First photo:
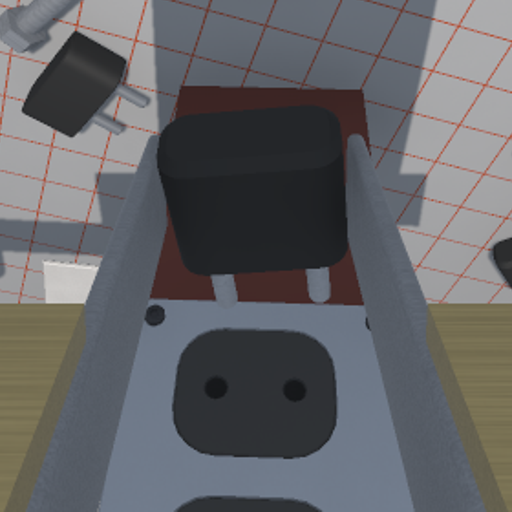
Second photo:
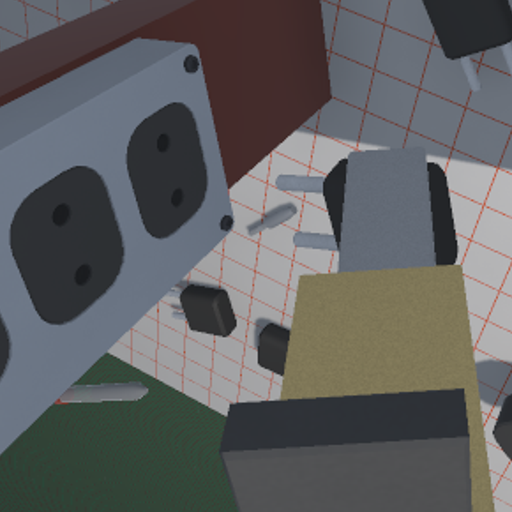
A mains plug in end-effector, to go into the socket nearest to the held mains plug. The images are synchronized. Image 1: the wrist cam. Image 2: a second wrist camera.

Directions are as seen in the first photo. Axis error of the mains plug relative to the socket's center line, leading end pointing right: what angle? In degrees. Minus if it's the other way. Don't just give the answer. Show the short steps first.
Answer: Leading end at [273, 297]
30 mm back along its center line: [257, 198]
If it were straight, that would be at [276, 199]
The difference has a component of 18.1 px left
At about 5.5 px/mm, that's 18.1 / 5.5 = 3.3 mm
Its back end leans asin(3.3 / 30) = 6° that way, so its leading end points right
So: 6

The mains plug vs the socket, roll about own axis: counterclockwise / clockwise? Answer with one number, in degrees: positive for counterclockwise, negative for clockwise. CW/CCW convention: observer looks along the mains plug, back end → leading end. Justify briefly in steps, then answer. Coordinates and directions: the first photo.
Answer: Across its leading end, its midline runs from [217, 301] to [330, 294]
Matched to the socket, that would run from [217, 299] to [330, 295]
So it's rolled about 2° counterclockwise
So: 2

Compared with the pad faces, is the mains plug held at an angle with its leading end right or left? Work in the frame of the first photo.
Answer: right

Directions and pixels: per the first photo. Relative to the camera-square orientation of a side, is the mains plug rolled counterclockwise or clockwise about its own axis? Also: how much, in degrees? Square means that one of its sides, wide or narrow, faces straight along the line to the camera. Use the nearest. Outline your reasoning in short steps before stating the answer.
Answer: Across its leading end, its midline runs from [217, 301] to [330, 294]
Square to the camera, that would run from [217, 307] to [329, 288]
So it's rolled about 7° clockwise
So: clockwise, 7°

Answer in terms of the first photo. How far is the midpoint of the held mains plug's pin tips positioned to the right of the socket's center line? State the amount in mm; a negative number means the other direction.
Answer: 3.7

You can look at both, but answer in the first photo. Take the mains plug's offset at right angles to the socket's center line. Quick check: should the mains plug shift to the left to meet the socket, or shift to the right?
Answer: It should shift to the left.

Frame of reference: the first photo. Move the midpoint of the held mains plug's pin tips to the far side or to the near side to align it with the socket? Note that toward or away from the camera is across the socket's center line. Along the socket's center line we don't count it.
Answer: far side

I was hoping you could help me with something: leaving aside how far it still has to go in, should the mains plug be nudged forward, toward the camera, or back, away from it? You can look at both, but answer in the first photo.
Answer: back
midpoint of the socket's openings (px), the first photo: [255, 388]
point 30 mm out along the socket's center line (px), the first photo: [255, 315]
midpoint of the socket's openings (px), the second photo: [170, 171]
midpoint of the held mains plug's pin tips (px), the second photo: [287, 211]
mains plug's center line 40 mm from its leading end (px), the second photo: [420, 222]
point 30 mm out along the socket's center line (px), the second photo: [256, 186]
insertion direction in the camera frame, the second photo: [-0.92, -0.15, 0.35]
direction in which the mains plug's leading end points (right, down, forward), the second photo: [-0.91, -0.05, 0.40]
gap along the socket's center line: 41.8 mm
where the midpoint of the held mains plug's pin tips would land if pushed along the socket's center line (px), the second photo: [166, 187]
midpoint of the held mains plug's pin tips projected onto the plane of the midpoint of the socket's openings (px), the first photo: [270, 402]
